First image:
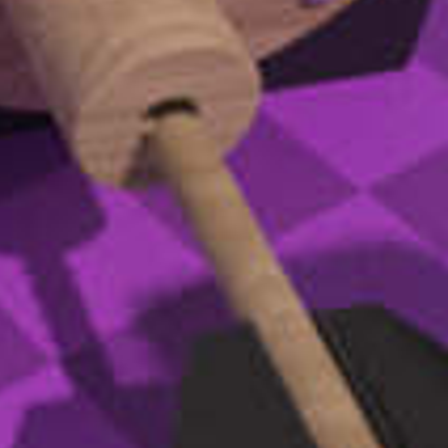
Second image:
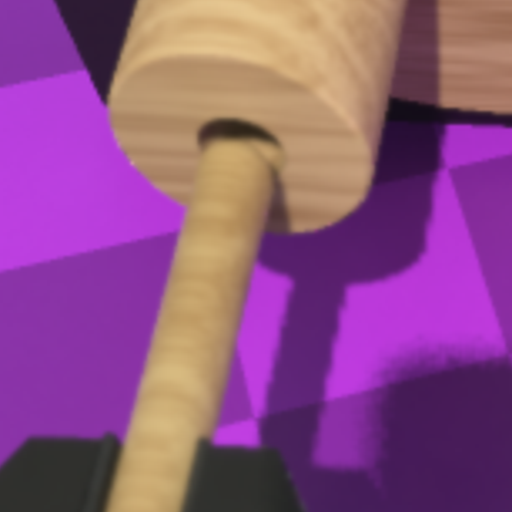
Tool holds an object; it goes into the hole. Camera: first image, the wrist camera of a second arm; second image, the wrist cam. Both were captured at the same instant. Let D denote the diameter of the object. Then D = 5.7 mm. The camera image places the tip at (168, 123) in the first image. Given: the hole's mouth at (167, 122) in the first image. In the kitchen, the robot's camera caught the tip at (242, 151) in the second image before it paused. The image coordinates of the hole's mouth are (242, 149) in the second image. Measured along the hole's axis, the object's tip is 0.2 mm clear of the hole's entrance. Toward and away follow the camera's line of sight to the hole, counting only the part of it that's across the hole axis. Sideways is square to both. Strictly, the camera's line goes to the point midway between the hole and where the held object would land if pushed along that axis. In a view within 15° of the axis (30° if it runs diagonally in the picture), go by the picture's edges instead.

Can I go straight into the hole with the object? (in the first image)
Yes. It's lined up and straight, so slide it straight in.
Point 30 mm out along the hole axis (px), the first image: (285, 345)
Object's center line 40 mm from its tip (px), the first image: (333, 437)
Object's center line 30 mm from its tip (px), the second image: (161, 477)
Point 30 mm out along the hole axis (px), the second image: (161, 476)
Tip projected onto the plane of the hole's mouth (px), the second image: (242, 149)
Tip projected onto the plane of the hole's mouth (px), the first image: (168, 122)
